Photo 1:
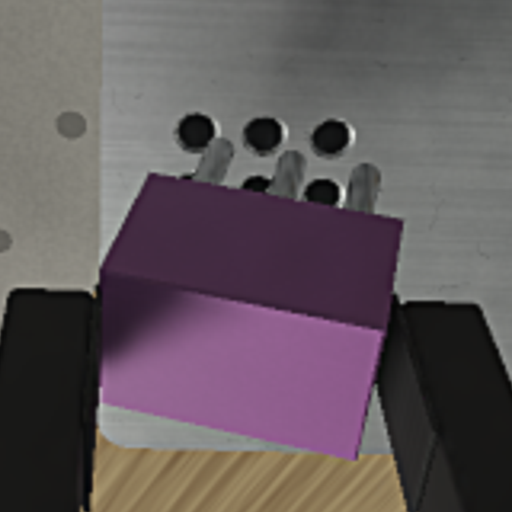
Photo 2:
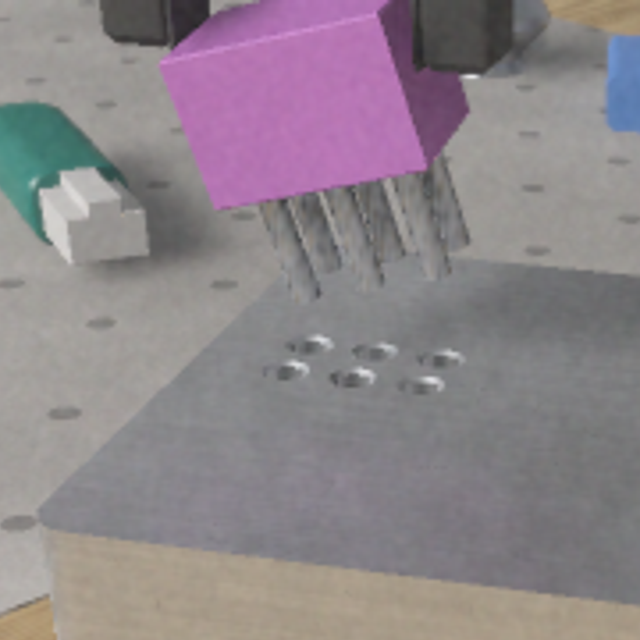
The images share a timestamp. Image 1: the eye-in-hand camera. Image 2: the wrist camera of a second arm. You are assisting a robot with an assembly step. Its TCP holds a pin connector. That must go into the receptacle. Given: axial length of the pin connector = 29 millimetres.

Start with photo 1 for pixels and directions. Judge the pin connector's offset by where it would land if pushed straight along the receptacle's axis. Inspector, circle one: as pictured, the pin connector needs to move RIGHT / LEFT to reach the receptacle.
Left
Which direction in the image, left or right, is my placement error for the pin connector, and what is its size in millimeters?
Right, 2.6 mm
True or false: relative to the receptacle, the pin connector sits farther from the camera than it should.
False
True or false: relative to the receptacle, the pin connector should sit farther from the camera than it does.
True
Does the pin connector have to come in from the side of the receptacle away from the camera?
No
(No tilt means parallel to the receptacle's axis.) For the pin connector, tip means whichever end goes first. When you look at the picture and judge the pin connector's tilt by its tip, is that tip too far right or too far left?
The tip is too far right.
